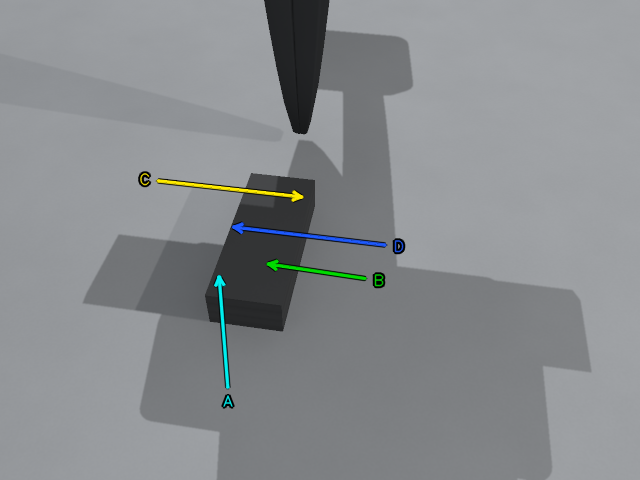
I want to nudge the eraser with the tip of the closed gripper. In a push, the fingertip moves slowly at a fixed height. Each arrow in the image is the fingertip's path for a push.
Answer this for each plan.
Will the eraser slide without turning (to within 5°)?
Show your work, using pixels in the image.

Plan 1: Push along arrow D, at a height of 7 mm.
Center of mass: (265, 246)
Path: (384, 245) to (234, 227)
Looking along the push, its line passes 6 mm right of the center of mass.
Pushing on the right turns it counterclockwise.
Answer: No
